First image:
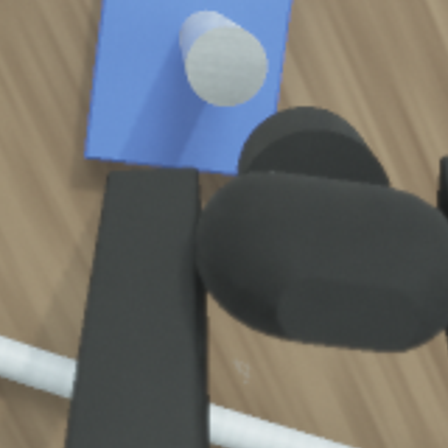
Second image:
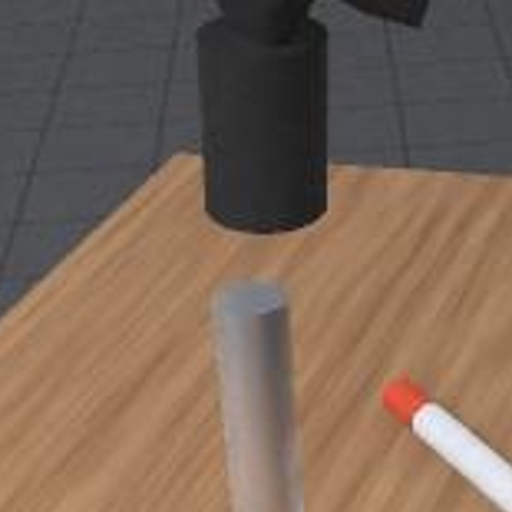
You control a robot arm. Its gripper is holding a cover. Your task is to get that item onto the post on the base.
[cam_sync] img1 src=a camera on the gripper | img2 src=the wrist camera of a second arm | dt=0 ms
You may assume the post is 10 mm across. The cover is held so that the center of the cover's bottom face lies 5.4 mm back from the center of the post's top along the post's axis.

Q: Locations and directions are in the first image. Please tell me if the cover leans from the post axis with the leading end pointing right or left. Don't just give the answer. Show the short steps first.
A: Leading end at (304,173)
50 mm back along its center line: (336,275)
If it were straight, that would be at (375,271)
The difference has a component of 38.7 px left
At about 12.26 px/mm, that's 38.7 / 12.26 = 3.2 mm
Its tail end leans asin(3.2 / 50) = 4° that way, so its leading end points right
Final answer: right
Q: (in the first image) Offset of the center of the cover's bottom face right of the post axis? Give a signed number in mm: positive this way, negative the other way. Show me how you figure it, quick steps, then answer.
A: Leading end at (304,173), post at (226,66)
Gap along the axis ≈ 5.4 mm
Pushed straight on, it lands at (299,166)
Its miss has a component of 71.7 px right
Scale that way ≈ 8.09 px/mm
Offset = 71.7 / 8.09 = 8.9 mm
Final answer: +8.9
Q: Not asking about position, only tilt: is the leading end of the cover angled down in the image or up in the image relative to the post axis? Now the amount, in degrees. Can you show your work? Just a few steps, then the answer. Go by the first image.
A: Leading end at (304,173)
50 mm back along its center line: (336,275)
If it were straight, that would be at (375,271)
The difference has a component of 3.0 px down in the image
At about 12.04 px/mm, that's 3.0 / 12.04 = 0.2 mm
Its tail end leans asin(0.2 / 50) = 0° that way
Final answer: 0°
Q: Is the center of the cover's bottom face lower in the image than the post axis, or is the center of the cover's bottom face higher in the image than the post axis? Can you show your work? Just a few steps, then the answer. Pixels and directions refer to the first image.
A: Leading end at (304,173), post at (226,66)
Gap along the axis ≈ 5.4 mm
Pushed straight on, it lands at (299,166)
Its miss has a component of 101.7 px down in the image
Scale that way ≈ 8.04 px/mm
Offset = 101.7 / 8.04 = 12.6 mm
Final answer: lower
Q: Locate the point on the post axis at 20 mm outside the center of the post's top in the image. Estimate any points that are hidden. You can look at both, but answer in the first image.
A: (236,79)
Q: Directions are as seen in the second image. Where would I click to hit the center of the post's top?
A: (250,298)
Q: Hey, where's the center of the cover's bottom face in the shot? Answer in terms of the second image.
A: (266,207)
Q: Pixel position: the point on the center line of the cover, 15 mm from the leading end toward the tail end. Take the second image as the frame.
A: (263,90)
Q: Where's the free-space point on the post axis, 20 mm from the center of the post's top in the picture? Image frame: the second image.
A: (236,137)
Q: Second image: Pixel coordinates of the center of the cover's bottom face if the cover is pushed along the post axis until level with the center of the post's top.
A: (269,247)
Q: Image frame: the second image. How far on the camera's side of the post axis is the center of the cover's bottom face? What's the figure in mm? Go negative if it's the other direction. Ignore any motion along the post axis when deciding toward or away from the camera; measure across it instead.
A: -15.1
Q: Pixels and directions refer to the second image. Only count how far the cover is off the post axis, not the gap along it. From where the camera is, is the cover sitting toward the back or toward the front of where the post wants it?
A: back
